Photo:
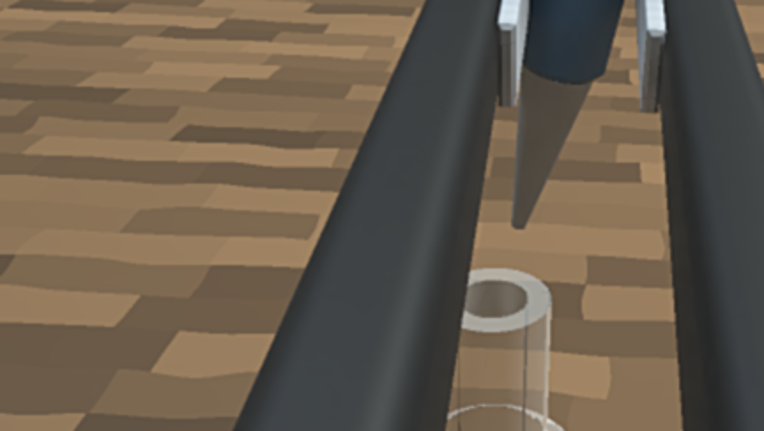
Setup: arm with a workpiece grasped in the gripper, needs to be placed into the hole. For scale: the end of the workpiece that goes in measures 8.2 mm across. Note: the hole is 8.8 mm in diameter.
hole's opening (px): (493, 298)
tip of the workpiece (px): (518, 226)
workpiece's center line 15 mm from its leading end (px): (548, 108)
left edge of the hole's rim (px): (458, 298)
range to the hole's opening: 13.5 cm
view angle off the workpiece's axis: 60 degrees
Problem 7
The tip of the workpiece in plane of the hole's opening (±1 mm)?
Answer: no
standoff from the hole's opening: 15 mm
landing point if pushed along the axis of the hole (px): (515, 336)
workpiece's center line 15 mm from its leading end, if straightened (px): (520, 103)
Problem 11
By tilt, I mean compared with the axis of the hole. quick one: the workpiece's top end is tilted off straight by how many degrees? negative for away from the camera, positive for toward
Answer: +2°
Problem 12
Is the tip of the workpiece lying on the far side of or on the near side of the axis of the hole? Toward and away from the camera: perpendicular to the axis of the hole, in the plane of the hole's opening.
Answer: near side
